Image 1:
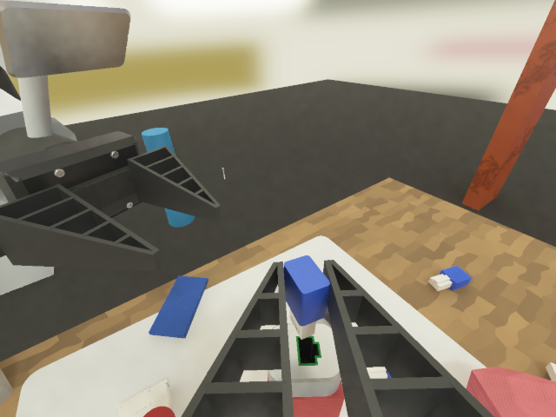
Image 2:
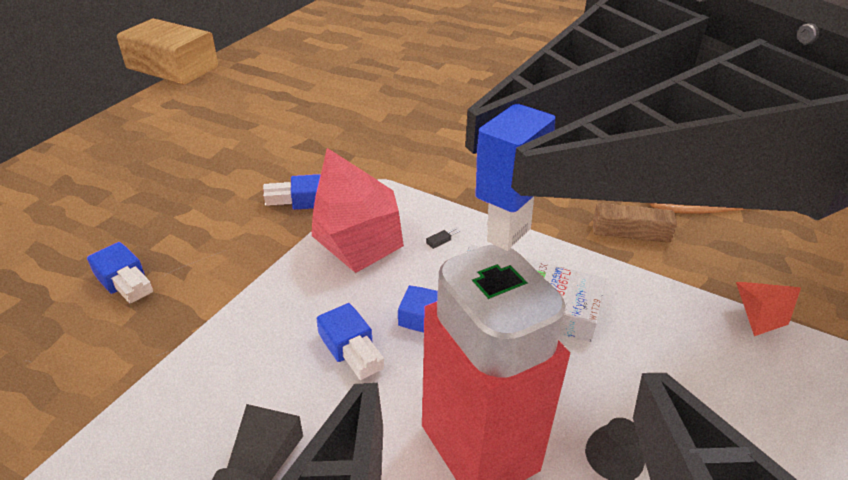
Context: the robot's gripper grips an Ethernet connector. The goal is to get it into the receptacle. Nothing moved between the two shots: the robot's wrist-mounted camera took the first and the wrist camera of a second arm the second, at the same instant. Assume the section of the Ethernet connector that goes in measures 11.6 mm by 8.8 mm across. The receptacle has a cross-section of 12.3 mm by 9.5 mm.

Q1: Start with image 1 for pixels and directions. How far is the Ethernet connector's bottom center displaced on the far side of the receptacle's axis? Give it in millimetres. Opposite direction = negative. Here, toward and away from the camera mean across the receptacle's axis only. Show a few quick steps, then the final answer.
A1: Image 1: bottom at (301, 325), receptacle at (306, 350)
Image 2: bottom at (509, 235), receptacle at (499, 281)
Let g be the gap along the axis, d the offset away from image 1's camera, and s the offset to the right in image 1
s ≈ -3.0 mm
In image 1 it looks 9.3 mm out along the axis: 0.44 g + 0.9 d + 0.02 s = 9.3
In image 2 it looks 12.6 mm out along the axis: 0.73 g - 0.34 d + 0.59 s = 12.6
Solving: g = 20.0 mm, d = 0.6 mm
So: 0.6
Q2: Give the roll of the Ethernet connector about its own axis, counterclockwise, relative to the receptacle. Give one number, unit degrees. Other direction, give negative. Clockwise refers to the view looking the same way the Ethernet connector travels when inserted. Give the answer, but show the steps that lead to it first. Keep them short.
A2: Across its bottom, its midline runs from (292, 329) to (309, 322)
Matched to the receptacle, that would run from (291, 325) to (311, 325)
So it's rolled about 22° counterclockwise
So: 22
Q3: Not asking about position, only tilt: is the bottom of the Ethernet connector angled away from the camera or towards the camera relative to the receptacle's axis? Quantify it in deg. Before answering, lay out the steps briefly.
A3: Bottom at (301, 325)
30 mm back along its center line: (305, 280)
If it were straight, that would be at (303, 282)
The difference has a component of 2.2 px away from the camera
At about 2.07 px/mm, that's 2.2 / 2.07 = 1.1 mm
Its tail end leans asin(1.1 / 30) = 2° that way, so its bottom points towards the camera
So: 2 degrees towards
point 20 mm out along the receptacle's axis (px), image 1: (308, 327)
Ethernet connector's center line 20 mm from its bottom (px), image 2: (513, 174)
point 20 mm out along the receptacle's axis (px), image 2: (506, 228)
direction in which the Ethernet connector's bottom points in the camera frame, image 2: [0.02, 0.78, 0.63]
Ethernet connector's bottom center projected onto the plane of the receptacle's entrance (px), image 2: (502, 288)
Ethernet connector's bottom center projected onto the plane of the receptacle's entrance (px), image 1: (300, 347)
